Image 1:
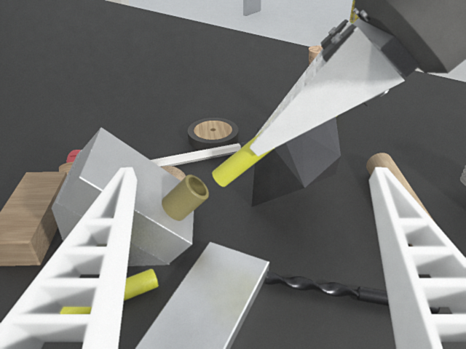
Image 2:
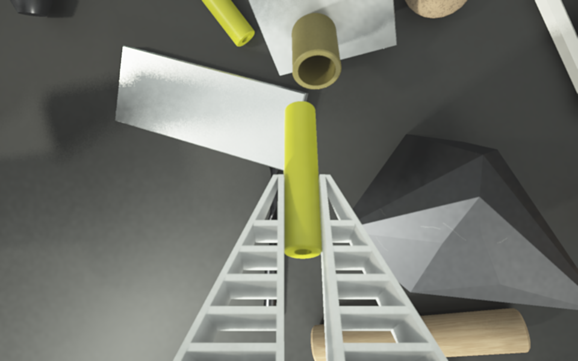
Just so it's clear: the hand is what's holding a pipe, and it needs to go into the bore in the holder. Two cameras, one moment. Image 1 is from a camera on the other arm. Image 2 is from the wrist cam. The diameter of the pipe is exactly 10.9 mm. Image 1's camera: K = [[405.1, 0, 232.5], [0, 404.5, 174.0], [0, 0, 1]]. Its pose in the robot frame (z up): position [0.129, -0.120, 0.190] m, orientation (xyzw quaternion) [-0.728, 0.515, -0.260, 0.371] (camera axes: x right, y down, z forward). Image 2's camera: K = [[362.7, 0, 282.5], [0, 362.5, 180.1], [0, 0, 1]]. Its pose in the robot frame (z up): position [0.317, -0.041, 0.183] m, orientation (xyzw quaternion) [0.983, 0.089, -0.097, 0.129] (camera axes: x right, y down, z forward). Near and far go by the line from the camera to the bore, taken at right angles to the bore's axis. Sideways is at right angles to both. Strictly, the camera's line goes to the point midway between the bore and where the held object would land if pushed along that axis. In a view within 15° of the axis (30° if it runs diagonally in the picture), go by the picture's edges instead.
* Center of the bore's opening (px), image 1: [197, 186]
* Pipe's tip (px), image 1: [219, 178]
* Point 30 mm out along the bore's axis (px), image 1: [232, 154]
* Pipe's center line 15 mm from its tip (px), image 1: [238, 163]
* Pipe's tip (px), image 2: [299, 111]
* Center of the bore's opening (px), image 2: [316, 71]
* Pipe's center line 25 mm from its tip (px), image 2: [301, 171]
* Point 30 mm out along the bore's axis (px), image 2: [321, 132]
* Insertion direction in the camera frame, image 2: [0.00, -0.83, 0.56]
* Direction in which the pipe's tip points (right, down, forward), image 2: [0.01, -0.86, 0.52]
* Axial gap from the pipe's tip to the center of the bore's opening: 17 mm
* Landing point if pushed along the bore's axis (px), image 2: [298, 79]
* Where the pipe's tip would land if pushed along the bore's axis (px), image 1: [199, 196]
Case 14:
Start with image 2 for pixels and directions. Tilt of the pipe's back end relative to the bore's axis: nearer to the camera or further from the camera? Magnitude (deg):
3 deg further
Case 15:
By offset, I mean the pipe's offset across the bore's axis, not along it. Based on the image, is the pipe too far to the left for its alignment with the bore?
Yes
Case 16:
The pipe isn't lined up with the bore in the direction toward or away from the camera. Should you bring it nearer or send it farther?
Nearer
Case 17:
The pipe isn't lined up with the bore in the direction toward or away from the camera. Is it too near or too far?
Too far
